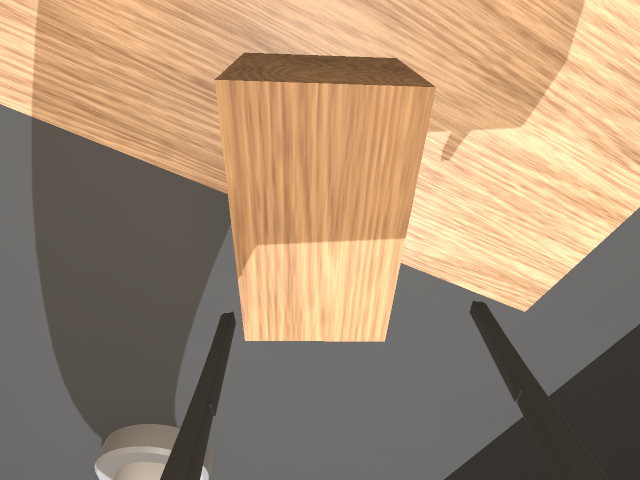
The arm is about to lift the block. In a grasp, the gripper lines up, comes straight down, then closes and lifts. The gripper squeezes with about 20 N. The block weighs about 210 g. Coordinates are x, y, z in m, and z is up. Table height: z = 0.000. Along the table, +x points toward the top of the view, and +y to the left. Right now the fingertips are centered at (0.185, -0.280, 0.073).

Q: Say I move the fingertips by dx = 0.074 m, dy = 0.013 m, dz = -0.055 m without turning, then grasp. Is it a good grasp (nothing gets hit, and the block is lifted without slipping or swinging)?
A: No

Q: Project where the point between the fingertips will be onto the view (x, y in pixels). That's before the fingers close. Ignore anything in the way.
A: (311, 45)

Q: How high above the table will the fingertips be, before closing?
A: 0.017 m
